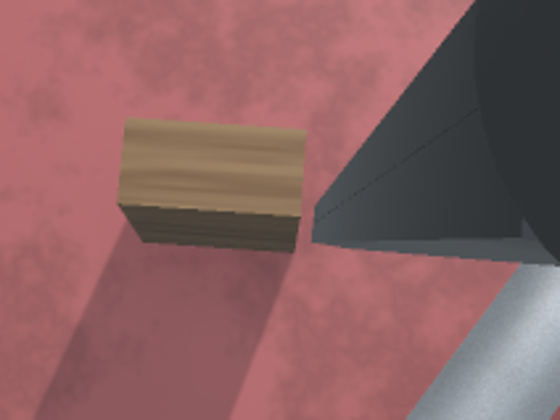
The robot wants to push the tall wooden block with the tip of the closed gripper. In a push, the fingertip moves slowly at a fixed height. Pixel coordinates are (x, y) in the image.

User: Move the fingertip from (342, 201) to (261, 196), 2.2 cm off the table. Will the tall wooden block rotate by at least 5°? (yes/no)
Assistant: no
